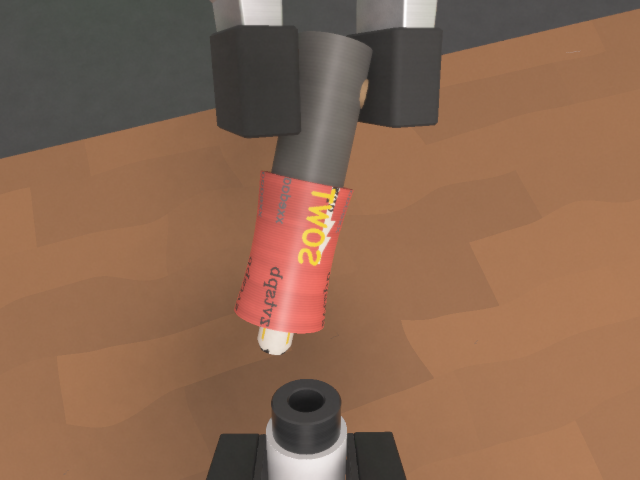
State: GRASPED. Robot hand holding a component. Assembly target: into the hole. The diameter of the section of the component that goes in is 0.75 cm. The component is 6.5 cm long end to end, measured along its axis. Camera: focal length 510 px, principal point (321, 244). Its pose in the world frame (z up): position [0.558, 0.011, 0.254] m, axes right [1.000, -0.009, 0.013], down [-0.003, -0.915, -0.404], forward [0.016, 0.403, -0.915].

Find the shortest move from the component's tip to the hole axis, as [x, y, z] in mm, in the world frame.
[7.2, 2.1, -2.0]
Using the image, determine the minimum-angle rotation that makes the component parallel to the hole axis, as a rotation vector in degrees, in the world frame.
[13, -9, 8]
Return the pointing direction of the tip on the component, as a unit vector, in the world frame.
[-0.21, -0.82, -0.53]
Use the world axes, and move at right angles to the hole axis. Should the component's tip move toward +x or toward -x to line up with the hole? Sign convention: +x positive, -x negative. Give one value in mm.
+7
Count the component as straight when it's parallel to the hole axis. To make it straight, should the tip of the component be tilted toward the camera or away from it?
The tip should be tilted 12° away from the camera.
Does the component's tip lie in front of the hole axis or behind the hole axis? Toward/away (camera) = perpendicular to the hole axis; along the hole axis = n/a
in front
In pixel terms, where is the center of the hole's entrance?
(306, 399)
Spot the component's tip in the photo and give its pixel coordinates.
(272, 349)
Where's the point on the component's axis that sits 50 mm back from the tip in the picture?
(319, 119)
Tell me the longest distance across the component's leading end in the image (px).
25 px
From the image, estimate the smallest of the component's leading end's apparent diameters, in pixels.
9 px
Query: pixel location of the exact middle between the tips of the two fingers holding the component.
(325, 126)
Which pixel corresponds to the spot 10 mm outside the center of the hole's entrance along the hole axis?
(305, 363)
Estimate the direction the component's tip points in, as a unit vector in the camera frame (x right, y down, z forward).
[-0.21, 0.97, 0.15]
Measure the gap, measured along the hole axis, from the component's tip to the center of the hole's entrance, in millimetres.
16 mm
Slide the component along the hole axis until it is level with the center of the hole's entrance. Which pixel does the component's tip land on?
(274, 407)
